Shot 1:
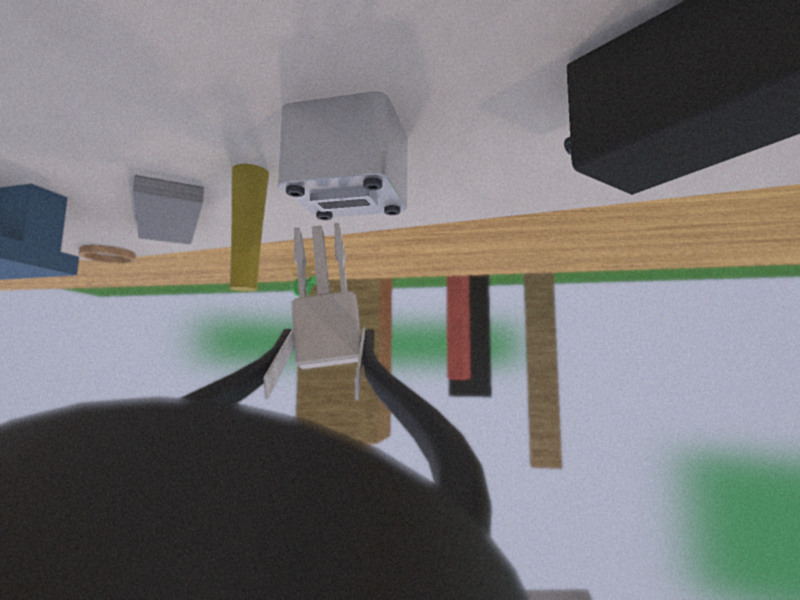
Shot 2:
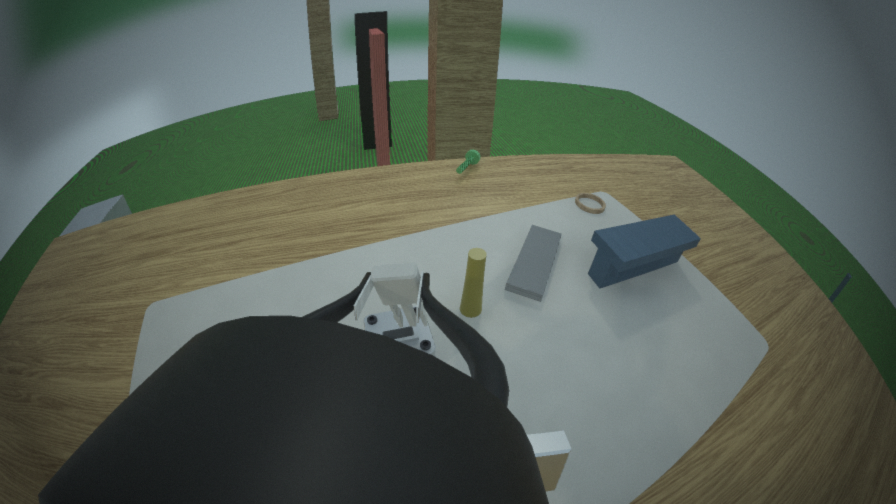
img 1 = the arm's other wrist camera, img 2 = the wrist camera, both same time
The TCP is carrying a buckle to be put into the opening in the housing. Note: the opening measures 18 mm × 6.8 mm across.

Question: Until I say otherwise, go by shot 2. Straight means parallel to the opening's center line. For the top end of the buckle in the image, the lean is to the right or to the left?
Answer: left
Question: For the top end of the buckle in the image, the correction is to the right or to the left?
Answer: right
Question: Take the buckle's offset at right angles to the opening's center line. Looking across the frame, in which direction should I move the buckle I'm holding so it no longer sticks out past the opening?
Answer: To the left.
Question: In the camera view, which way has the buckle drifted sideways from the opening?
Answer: To the right
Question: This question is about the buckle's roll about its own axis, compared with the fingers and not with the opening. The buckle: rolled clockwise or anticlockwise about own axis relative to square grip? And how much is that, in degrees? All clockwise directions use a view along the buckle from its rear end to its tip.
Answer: 0.5 degrees anticlockwise
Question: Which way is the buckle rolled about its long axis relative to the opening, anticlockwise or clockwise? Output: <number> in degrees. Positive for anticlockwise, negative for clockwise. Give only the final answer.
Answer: -15.3
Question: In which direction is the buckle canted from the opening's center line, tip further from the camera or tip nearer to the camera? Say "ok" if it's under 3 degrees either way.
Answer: Further
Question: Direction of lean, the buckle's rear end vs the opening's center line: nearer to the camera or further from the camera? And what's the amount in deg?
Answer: 6.8 degrees nearer
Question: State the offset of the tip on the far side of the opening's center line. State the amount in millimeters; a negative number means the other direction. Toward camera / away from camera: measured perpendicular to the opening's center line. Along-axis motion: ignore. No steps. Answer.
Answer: 0.6
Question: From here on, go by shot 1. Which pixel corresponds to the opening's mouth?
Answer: [344, 204]
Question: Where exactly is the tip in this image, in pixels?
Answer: [317, 229]
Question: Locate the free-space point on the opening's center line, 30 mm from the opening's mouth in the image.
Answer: [341, 287]
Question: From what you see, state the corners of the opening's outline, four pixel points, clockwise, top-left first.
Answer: [316, 202], [365, 198], [371, 205], [324, 209]
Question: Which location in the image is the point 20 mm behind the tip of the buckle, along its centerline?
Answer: [322, 282]
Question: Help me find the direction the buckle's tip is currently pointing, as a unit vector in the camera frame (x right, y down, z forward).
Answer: [-0.13, -0.95, 0.29]
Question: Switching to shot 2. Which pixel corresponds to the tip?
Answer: [413, 322]
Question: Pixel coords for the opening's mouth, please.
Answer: [398, 333]
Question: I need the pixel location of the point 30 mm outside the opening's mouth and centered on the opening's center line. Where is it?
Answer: [393, 299]
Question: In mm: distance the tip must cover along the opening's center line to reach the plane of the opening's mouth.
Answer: 8.7 mm
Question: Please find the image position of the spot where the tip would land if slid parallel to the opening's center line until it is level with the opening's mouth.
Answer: [414, 330]
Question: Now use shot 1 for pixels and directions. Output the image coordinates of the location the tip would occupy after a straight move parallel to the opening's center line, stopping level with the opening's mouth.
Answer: [318, 205]
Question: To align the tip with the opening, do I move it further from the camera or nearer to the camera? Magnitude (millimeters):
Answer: 3.2 mm nearer
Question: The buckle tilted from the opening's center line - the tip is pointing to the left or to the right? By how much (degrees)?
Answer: 6.9 degrees left
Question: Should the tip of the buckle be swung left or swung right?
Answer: It should be swung right.
